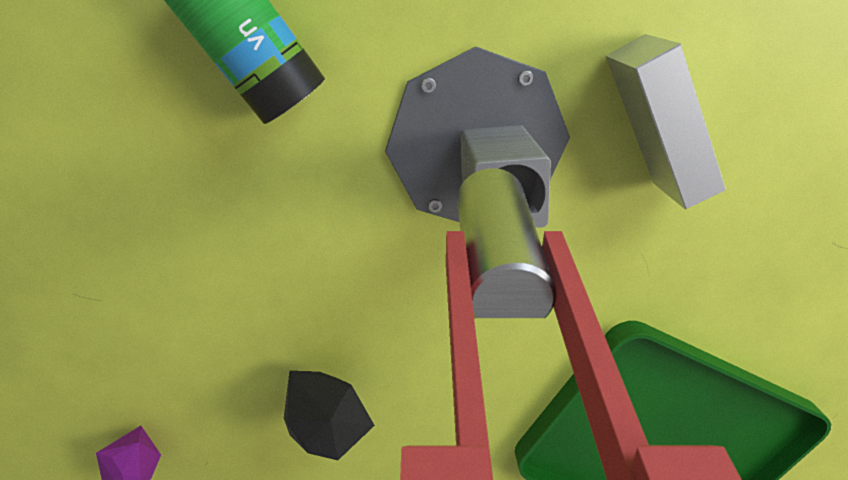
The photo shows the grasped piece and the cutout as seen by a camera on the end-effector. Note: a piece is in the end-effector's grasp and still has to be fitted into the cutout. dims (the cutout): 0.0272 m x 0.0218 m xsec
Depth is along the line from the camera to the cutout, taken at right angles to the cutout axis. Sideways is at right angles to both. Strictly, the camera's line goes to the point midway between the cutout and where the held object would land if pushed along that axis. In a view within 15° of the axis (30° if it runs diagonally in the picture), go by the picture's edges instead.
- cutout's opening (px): x=512, y=196
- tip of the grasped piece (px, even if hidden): x=490, y=197
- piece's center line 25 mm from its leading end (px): x=497, y=232
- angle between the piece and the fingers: 0°
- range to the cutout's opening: 22.6 cm
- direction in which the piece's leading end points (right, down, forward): [0.00, -0.54, 0.84]
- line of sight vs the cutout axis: 25°
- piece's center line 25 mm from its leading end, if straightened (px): x=501, y=225
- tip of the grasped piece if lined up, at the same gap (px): x=520, y=210
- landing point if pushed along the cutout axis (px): x=484, y=183
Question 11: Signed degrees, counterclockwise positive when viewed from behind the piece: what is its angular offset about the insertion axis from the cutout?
-3
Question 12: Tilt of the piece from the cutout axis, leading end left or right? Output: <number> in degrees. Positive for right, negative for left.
5
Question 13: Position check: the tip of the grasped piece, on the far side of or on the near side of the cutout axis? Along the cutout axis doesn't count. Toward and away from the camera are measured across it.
near side
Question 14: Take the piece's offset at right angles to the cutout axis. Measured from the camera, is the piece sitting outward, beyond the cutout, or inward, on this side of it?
Inward
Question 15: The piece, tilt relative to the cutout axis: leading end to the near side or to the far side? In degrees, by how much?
4° to the near side
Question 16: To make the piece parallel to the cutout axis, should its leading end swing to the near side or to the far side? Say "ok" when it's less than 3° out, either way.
far side
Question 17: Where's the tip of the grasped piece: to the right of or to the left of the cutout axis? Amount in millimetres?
8 mm left
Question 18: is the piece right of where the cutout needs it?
no
